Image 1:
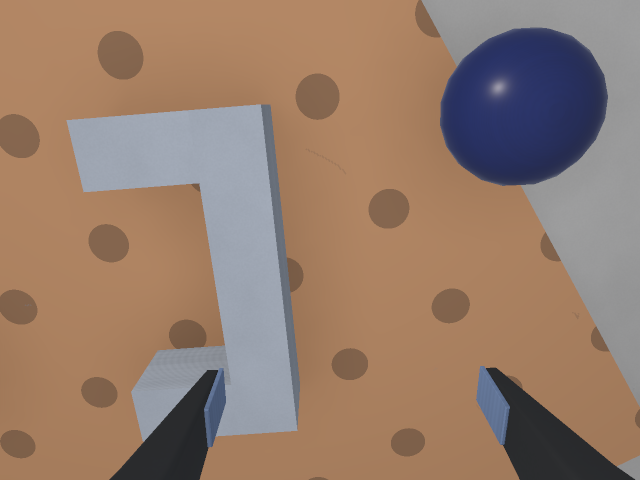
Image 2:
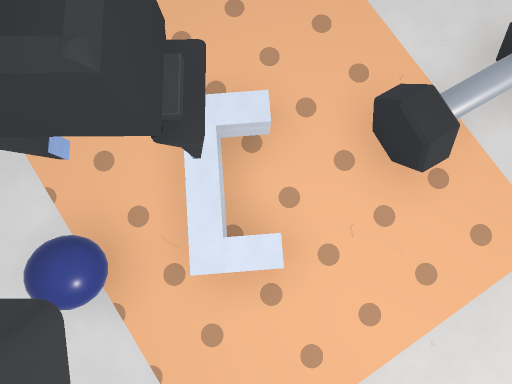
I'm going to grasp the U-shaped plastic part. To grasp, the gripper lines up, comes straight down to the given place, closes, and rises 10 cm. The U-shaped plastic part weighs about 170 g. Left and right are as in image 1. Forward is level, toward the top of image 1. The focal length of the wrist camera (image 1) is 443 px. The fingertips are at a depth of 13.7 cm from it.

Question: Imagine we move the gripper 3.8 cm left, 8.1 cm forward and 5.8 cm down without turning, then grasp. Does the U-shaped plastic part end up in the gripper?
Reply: No

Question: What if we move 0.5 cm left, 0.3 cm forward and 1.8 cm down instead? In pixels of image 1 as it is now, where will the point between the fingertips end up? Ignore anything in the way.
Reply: (333, 344)

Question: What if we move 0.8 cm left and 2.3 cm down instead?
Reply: (324, 345)

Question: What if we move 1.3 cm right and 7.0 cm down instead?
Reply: (368, 291)

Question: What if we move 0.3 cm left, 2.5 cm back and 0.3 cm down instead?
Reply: (340, 444)
